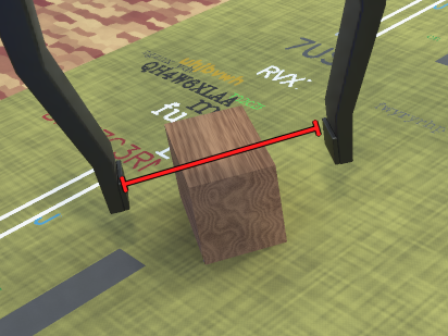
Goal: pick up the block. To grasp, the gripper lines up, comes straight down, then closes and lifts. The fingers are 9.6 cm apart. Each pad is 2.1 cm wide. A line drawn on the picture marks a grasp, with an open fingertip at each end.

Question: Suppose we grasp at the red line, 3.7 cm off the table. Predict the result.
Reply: It's held firmly, and lifts cleanly.
